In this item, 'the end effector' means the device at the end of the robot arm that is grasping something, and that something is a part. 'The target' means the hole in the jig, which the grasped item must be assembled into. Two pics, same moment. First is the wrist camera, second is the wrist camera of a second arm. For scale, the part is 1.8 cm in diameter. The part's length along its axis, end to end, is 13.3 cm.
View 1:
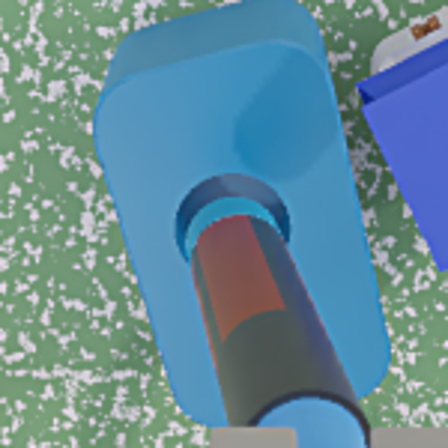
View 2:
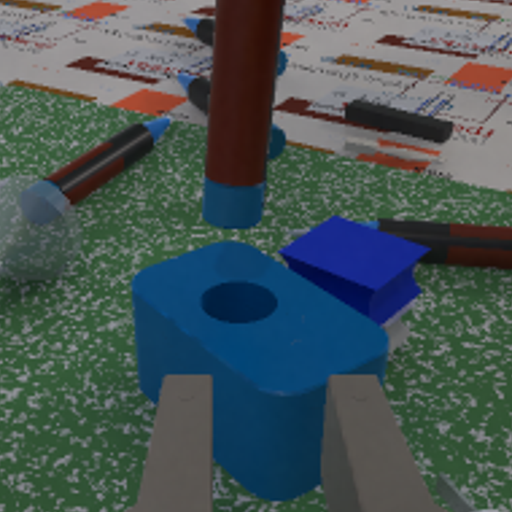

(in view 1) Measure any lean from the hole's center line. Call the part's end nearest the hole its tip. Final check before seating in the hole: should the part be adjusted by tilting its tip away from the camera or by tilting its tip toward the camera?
It should be adjusted by tilting its tip 4° toward the camera.

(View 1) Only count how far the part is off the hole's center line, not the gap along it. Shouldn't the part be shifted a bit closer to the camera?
No

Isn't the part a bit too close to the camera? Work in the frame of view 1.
Yes

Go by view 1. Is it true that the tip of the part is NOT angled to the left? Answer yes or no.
no
